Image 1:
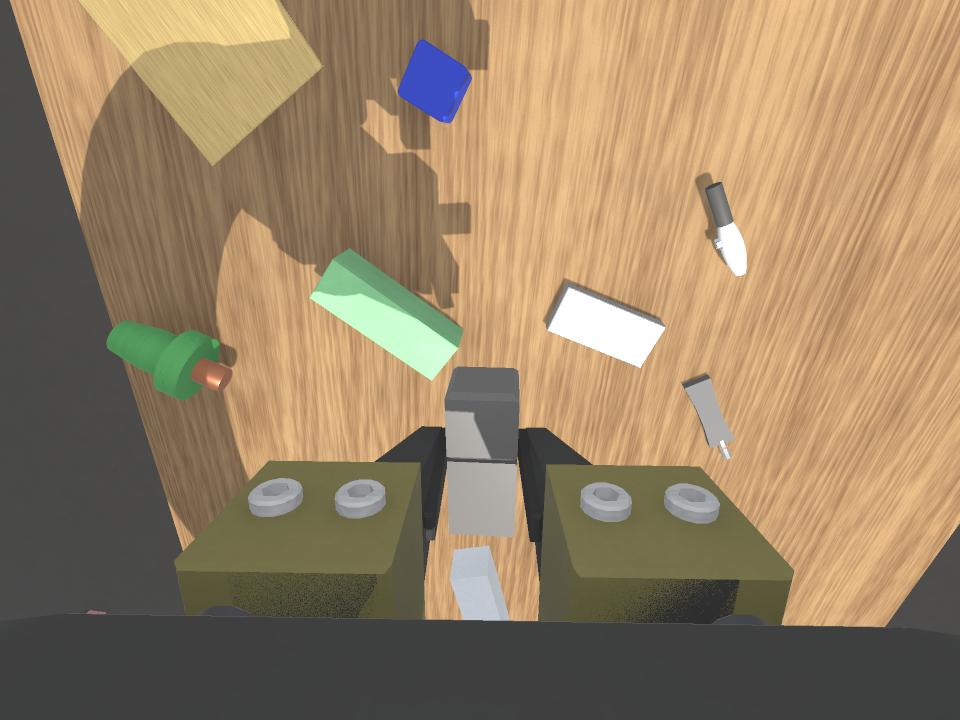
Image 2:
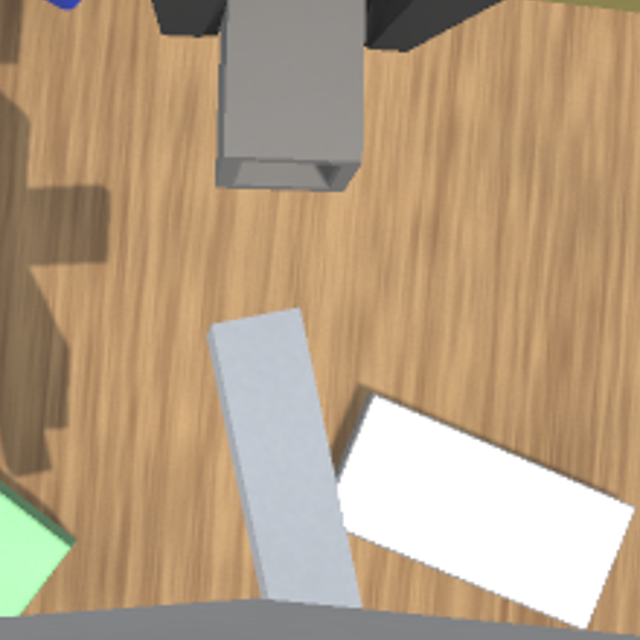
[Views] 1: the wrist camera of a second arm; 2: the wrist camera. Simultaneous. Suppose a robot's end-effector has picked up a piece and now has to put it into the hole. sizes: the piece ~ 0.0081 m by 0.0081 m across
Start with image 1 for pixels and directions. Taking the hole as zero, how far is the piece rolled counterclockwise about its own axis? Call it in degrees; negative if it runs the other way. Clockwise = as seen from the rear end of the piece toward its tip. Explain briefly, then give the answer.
Across its tip, its midline runs from [452, 564] to [488, 559]
Matched to the hole, that would run from [452, 564] to [488, 559]
So it's rolled about 0°
=> 0
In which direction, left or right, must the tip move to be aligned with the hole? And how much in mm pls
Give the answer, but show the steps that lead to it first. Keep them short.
Tip at [470, 562], hole at [483, 512]
Gap along the axis ≈ 14.0 mm
Pushed straight in, it lands at [469, 511]
Its miss has a component of 13.9 px left
Scale that way ≈ 4.87 px/mm
Offset = 13.9 / 4.87 = 2.9 mm
=> Right, 2.9 mm
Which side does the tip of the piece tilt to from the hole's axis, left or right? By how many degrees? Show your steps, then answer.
Tip at [470, 562]
10 mm back along its center line: [480, 594]
If it were straight, that would be at [470, 595]
The difference has a component of 9.6 px right
At about 4.42 px/mm, that's 9.6 / 4.42 = 2.2 mm
Its rear end leans asin(2.2 / 10) = 13° that way, so its tip points left
=> Left, 13°
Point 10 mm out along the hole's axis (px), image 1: [483, 549]
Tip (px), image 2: [252, 321]
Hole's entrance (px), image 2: [286, 175]
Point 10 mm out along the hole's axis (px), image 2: [284, 279]
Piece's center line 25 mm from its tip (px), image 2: [307, 586]
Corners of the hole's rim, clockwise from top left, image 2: [243, 162], [338, 166], [326, 187], [236, 184]
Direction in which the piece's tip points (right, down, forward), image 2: [-0.20, -0.98, -0.05]
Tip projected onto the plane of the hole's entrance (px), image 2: [255, 174]
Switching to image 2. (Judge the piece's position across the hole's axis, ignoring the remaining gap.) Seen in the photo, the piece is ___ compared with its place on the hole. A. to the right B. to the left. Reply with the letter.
B
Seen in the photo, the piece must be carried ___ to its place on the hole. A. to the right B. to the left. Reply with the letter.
A
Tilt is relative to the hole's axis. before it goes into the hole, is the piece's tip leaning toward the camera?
yes
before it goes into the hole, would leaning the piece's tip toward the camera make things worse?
yes
